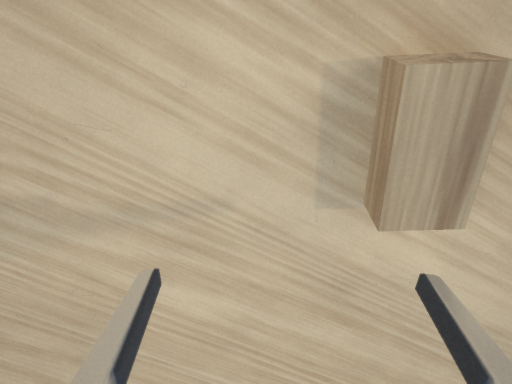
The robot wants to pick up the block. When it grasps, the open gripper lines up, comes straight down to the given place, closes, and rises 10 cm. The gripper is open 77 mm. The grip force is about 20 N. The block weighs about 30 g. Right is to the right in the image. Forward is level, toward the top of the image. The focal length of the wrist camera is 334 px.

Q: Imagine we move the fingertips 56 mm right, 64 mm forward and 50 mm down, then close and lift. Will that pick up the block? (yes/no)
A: no
